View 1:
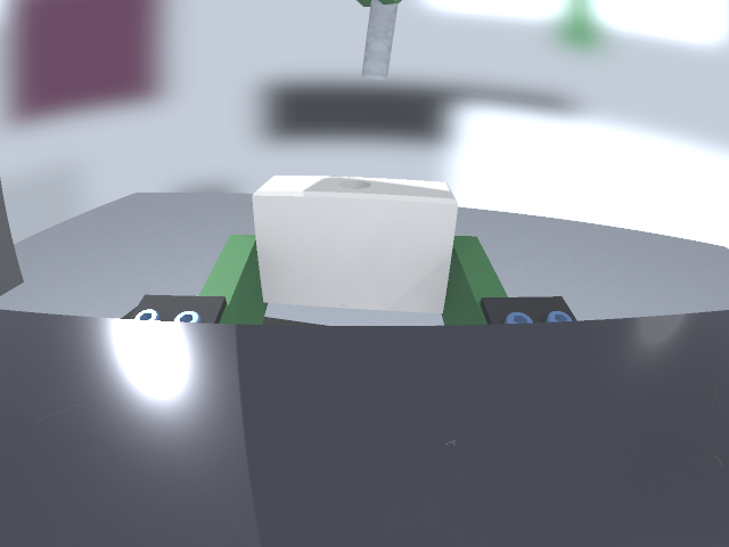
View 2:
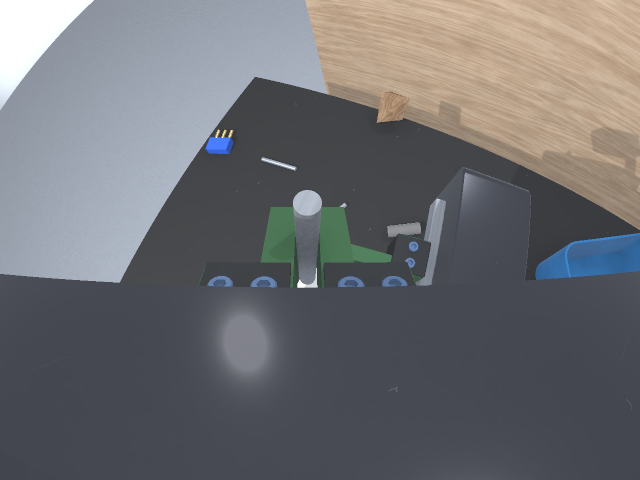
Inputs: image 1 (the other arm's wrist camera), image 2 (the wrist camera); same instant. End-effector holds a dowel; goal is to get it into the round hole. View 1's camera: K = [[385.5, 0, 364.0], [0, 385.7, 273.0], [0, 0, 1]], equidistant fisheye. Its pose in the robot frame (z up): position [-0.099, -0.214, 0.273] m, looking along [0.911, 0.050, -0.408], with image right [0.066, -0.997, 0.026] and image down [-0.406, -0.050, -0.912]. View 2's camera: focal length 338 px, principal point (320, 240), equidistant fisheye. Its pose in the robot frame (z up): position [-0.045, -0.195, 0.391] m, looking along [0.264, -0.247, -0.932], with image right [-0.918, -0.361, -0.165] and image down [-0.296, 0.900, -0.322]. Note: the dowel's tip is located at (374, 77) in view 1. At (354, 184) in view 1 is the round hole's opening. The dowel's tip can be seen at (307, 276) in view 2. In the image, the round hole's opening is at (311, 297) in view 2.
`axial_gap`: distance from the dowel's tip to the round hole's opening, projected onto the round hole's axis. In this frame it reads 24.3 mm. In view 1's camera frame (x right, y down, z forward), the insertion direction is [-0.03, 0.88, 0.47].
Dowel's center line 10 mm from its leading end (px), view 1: (380, 32)
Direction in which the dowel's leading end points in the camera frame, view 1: [-0.12, 0.82, 0.56]
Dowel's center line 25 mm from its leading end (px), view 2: (307, 253)
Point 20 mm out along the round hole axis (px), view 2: (305, 289)
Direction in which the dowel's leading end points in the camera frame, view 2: [-0.04, 0.36, 0.93]
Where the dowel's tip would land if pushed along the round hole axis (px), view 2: (315, 288)
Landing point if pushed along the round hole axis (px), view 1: (370, 185)
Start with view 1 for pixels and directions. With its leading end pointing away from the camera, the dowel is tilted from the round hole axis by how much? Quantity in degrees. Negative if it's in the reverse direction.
+6
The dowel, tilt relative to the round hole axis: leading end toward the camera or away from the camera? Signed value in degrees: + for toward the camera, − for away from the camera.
-6
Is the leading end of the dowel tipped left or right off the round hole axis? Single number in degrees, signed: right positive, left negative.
-5
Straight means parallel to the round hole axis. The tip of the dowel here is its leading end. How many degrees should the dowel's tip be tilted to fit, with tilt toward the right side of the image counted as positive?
5°
